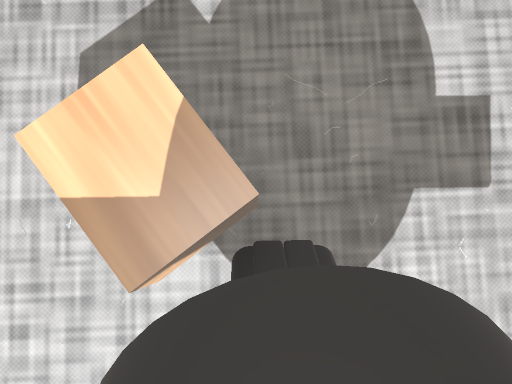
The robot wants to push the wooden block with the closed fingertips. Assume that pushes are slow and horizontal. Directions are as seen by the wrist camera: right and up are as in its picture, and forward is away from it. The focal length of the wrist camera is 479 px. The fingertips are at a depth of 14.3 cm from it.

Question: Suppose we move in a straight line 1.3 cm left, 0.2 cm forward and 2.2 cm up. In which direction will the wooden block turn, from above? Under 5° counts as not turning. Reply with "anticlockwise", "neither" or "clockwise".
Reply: anticlockwise

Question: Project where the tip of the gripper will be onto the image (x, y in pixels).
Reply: (238, 187)

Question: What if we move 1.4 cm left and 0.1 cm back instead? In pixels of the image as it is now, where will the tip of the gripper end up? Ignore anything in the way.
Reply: (234, 262)
